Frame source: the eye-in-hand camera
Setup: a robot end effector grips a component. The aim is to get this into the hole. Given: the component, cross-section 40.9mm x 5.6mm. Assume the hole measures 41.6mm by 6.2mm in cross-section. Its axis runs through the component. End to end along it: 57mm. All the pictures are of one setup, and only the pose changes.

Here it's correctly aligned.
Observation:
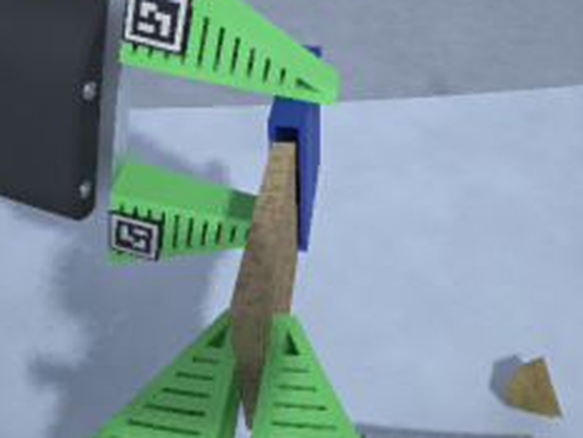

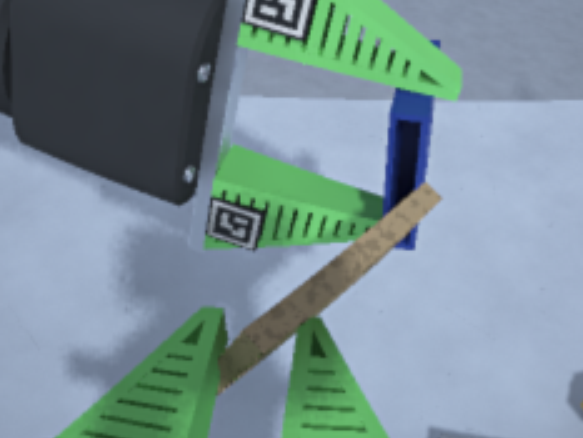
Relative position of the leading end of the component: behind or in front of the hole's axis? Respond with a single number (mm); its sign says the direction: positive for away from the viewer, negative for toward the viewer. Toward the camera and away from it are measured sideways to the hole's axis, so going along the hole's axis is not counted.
3.7
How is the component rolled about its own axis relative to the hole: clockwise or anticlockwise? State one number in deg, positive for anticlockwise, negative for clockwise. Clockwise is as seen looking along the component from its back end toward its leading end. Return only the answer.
-28
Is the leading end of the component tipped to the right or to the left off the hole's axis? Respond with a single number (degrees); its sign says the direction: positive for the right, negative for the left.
28
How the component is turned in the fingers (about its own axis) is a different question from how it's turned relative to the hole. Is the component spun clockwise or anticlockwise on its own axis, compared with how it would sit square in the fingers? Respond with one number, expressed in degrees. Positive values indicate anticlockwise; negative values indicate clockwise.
-27
